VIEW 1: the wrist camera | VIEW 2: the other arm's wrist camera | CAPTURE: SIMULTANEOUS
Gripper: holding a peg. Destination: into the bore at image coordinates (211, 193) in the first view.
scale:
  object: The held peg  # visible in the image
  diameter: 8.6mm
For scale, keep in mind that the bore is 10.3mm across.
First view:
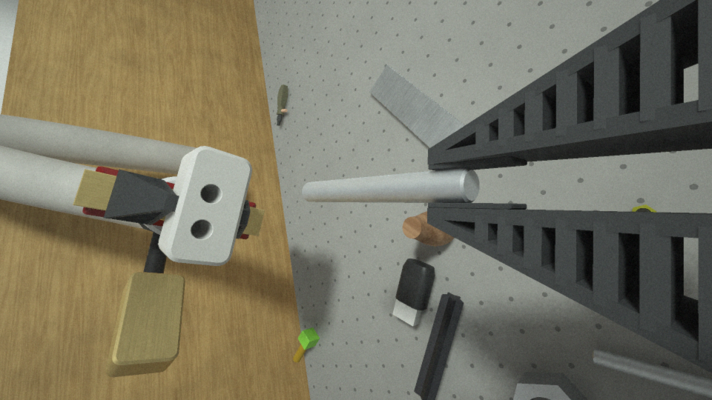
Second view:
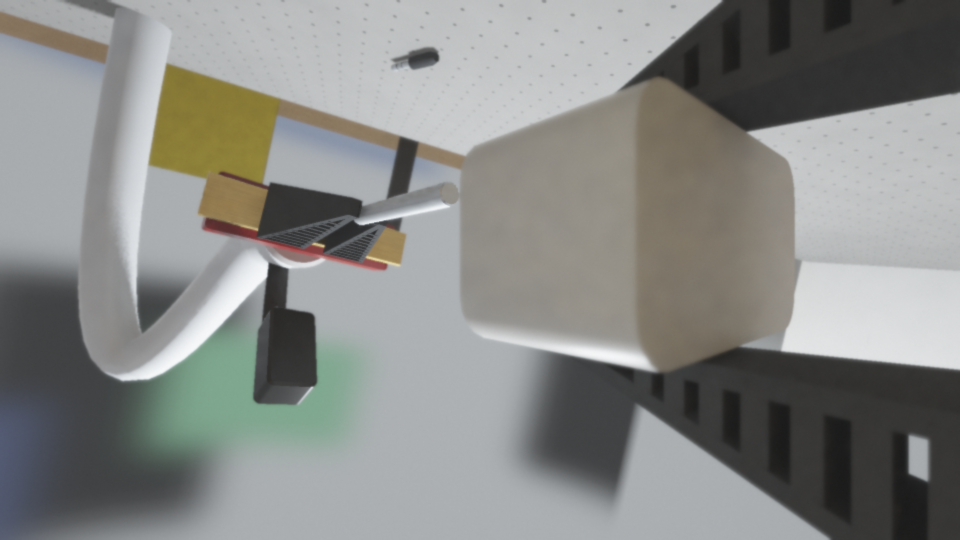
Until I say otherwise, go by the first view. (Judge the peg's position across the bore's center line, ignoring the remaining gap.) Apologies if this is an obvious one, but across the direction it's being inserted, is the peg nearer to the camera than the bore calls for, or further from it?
further
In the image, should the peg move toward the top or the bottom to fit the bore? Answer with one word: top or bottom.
top
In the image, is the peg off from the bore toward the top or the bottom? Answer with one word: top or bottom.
bottom
